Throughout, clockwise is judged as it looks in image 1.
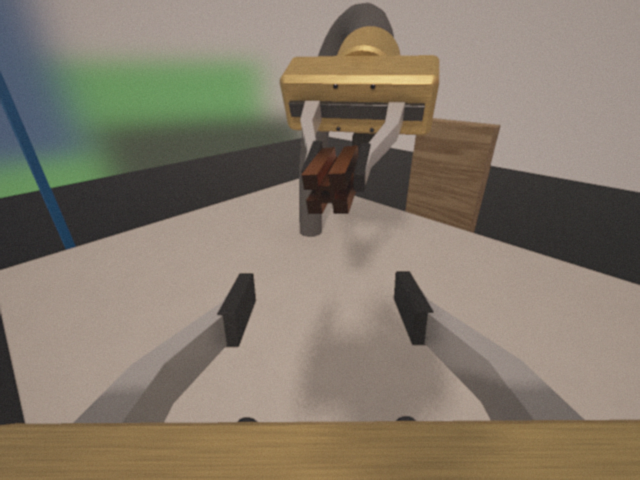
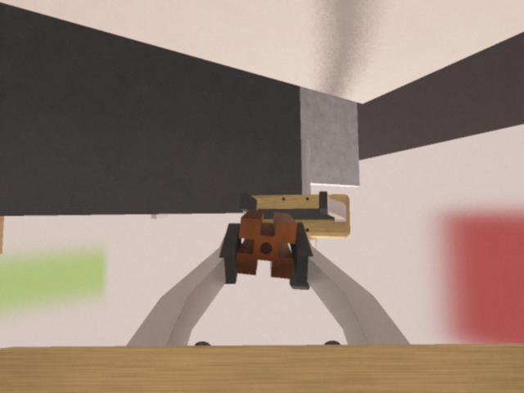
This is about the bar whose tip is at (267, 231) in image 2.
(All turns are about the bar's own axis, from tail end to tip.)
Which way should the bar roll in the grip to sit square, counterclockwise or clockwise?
clockwise

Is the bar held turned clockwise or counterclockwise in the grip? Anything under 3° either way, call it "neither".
counterclockwise
